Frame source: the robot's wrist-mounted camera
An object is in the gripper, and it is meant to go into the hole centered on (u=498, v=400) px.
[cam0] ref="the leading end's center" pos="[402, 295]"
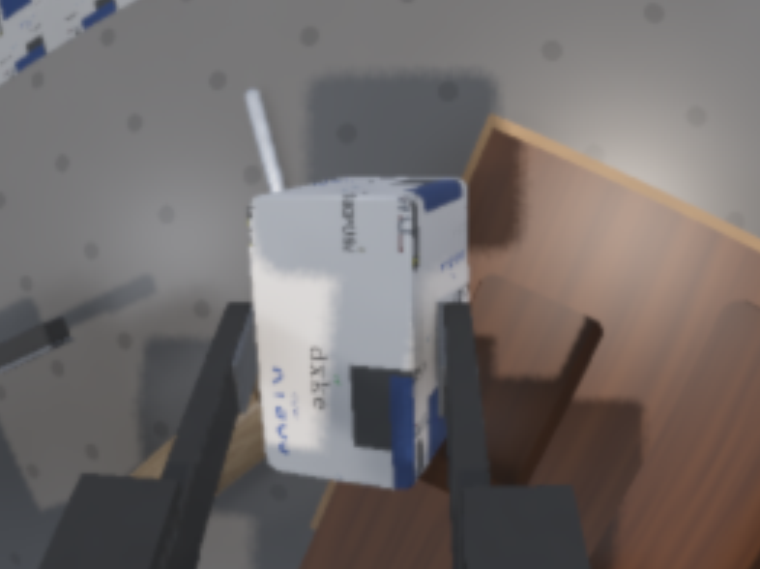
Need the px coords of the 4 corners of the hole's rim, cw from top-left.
[485, 269], [608, 325], [508, 520], [393, 468]
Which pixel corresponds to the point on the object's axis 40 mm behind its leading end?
[336, 342]
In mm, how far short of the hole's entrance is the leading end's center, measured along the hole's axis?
Can't tell exactly at this size: probably 0 to 9 mm. A closer look would settle it.
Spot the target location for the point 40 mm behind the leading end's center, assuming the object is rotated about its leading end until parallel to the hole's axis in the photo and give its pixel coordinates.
[365, 324]
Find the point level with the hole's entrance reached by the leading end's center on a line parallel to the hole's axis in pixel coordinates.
[406, 291]
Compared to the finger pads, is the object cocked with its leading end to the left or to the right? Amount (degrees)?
Right, 18 deg
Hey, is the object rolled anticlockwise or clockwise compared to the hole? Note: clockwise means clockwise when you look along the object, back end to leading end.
Anticlockwise
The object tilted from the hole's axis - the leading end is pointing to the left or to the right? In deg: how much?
Right, 9 deg
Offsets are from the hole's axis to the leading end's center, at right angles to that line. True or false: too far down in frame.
False
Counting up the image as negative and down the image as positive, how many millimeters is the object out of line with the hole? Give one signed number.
-27.3 mm
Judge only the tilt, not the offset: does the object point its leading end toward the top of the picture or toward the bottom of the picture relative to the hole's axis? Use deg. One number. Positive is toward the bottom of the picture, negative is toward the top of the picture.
-6
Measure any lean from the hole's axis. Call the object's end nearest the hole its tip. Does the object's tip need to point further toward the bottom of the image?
Yes
